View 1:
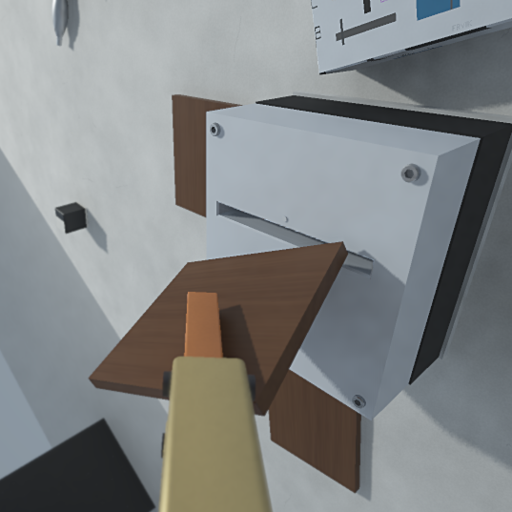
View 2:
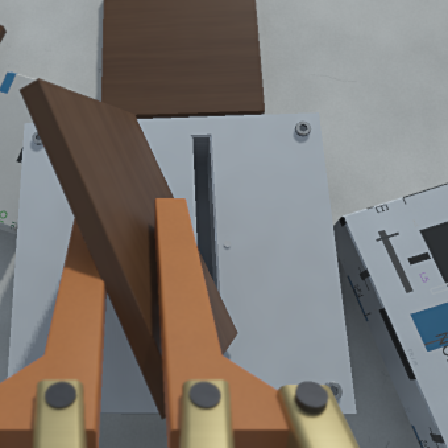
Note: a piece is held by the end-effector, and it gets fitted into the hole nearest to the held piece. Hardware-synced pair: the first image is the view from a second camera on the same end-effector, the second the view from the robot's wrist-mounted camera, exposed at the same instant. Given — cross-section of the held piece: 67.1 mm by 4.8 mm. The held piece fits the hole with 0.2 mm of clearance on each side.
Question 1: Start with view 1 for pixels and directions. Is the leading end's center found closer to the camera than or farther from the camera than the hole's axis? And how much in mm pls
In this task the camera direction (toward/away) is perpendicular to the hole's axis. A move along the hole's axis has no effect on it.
Farther, 8 mm

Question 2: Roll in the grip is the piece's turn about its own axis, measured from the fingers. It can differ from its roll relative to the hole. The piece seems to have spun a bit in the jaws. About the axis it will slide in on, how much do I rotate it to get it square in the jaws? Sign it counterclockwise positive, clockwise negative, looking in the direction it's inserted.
-26°

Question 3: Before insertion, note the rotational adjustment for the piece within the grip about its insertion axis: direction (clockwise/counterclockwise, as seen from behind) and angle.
Clockwise, 26°

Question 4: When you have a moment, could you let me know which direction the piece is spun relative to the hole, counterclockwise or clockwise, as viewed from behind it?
Counterclockwise

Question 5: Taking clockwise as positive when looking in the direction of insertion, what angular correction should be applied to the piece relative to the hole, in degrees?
22°

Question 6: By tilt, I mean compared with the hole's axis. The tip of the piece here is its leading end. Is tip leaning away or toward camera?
away

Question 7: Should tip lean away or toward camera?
toward

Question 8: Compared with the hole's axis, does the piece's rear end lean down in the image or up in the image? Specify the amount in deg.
Down, 21°

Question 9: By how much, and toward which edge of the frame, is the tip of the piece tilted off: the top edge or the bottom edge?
21° toward the top edge
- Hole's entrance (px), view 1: [283, 234]
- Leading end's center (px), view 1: [257, 258]
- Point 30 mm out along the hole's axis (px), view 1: [222, 261]
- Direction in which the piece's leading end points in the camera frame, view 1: [0.51, -0.62, 0.60]
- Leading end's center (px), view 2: [177, 223]
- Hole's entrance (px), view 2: [206, 244]
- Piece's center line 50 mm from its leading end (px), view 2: [118, 235]
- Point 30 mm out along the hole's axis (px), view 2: [209, 217]
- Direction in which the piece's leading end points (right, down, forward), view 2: [0.32, 0.07, 0.95]
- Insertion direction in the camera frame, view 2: [0.09, 0.37, 0.92]
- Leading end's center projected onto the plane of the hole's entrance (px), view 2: [177, 230]
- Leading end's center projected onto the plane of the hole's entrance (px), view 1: [272, 251]
